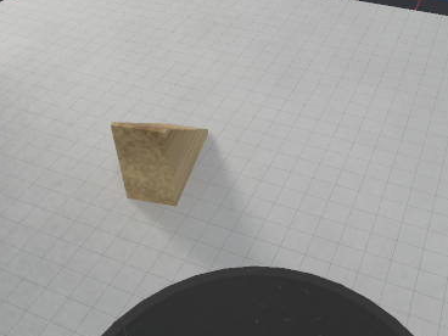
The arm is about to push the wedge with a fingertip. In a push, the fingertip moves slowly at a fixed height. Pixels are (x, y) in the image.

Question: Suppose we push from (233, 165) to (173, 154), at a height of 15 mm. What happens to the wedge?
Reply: It slides along with almost no turn.
